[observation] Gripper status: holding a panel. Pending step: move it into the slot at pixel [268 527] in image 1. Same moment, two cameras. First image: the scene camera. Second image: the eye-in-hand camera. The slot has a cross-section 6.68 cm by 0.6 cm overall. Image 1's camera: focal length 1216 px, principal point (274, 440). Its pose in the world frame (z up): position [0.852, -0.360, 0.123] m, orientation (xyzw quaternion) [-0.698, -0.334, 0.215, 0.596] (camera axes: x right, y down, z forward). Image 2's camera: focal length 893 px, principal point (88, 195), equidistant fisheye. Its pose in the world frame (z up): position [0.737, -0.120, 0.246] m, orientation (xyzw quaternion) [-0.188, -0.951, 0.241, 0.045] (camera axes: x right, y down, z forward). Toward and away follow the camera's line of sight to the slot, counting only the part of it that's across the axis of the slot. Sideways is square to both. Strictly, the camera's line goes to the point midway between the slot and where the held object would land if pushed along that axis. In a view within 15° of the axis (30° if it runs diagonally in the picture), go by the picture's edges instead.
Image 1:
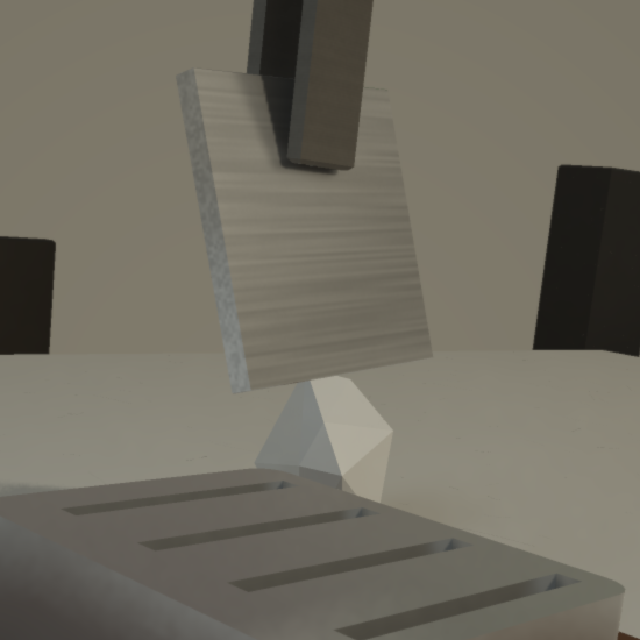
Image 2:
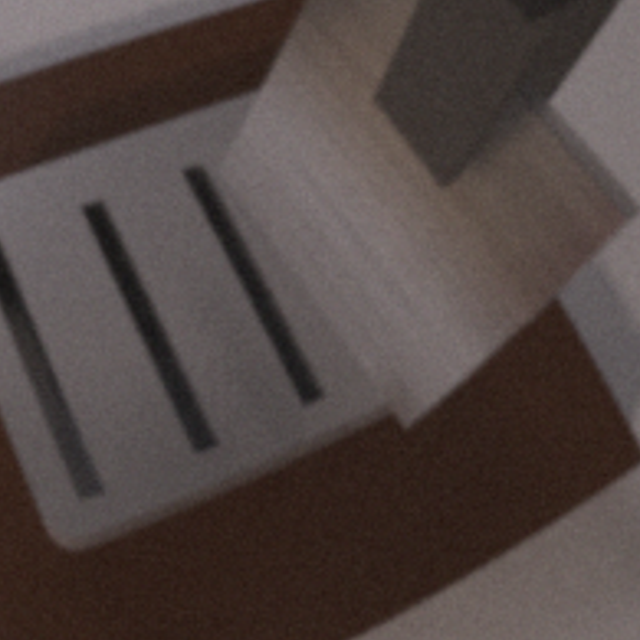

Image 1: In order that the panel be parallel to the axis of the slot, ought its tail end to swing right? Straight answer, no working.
yes
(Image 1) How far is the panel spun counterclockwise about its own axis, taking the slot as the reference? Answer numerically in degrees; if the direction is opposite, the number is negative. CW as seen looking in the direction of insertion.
5.7
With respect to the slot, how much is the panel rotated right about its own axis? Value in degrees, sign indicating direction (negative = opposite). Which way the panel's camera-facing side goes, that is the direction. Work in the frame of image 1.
5.7
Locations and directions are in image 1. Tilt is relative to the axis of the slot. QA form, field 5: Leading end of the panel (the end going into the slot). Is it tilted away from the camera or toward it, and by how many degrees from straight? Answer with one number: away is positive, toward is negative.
-8.3°
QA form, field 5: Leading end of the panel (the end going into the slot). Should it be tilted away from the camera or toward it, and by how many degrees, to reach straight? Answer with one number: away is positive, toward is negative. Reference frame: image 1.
8.3°
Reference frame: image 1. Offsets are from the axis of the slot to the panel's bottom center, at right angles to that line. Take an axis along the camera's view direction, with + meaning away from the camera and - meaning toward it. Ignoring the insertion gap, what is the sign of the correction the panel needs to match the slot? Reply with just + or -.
-
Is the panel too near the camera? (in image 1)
No
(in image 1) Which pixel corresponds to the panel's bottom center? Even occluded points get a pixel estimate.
(341, 374)
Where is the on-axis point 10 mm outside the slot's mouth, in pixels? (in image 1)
(273, 482)
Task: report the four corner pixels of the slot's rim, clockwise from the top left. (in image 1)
(136, 542), (362, 507), (381, 513), (155, 550)
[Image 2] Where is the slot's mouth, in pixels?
(251, 278)
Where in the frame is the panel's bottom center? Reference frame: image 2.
(318, 289)
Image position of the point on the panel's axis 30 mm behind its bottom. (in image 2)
(389, 195)
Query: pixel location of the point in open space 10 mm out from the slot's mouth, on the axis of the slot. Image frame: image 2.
(258, 261)
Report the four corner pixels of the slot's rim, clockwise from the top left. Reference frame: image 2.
(181, 170), (202, 162), (326, 396), (303, 406)
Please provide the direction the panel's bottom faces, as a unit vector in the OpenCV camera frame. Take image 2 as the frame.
[-0.23, 0.62, 0.75]
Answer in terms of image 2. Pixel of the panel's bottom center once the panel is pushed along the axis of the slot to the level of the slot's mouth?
(285, 343)
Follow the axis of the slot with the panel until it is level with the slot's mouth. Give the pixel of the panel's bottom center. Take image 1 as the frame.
(325, 517)
